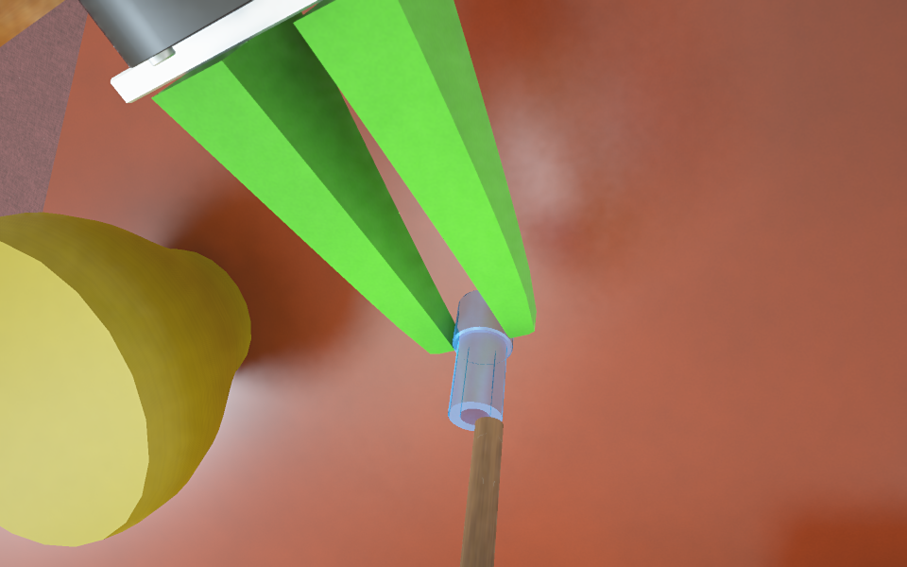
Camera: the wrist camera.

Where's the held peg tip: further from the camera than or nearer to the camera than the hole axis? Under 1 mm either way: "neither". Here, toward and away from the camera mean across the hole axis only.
nearer

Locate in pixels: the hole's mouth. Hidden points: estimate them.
(475, 417)

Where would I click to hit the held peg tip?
(489, 424)

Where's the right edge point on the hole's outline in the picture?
(490, 418)

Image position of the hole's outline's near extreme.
(475, 408)

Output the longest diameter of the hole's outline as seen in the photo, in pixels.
30

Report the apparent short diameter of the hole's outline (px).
16

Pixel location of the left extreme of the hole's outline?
(459, 415)

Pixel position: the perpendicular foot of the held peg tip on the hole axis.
(471, 448)

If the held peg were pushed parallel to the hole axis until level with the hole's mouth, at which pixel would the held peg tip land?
(492, 392)

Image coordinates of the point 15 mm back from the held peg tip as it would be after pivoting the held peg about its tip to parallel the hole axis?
(483, 487)

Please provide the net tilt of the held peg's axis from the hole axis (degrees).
0
